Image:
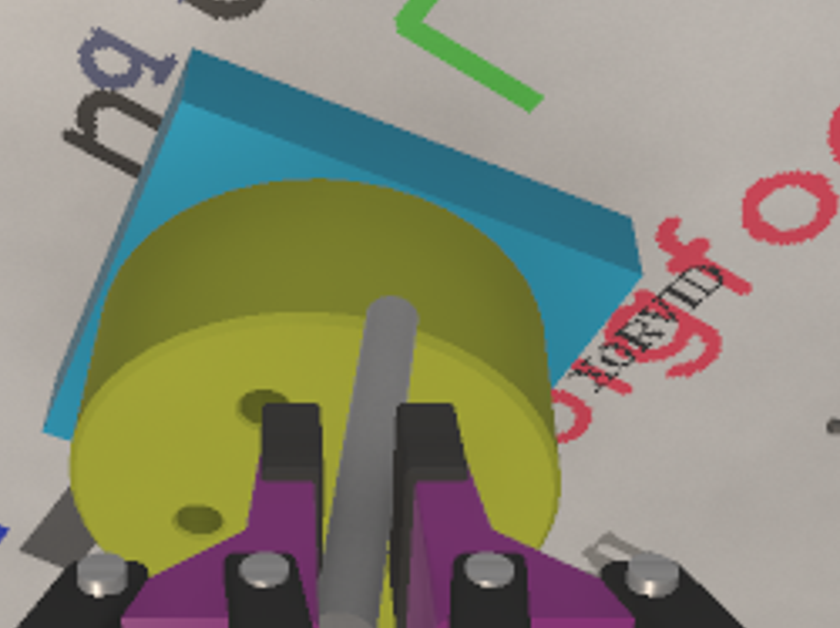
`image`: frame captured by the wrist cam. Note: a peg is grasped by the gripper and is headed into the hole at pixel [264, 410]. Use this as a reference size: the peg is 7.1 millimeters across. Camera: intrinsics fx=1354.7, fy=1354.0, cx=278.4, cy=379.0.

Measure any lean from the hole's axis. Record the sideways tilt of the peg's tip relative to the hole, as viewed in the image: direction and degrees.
Right, 6°

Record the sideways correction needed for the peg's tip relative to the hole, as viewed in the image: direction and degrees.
Left, 6°

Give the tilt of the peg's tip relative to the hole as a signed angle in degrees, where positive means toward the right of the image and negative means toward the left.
+6°

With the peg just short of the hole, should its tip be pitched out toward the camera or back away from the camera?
Out toward the camera

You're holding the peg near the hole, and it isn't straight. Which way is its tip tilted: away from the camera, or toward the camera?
away

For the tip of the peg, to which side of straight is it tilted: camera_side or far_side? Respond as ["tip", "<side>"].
["tip", "far_side"]

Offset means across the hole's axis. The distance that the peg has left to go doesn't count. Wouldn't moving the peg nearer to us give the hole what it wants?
No

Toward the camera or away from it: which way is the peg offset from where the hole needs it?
Toward

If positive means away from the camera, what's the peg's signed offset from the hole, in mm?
-22.4 mm

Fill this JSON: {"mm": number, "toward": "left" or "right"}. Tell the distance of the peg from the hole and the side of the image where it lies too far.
{"mm": 17.6, "toward": "right"}

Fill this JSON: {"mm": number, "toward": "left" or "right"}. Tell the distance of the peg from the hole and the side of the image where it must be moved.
{"mm": 17.6, "toward": "left"}
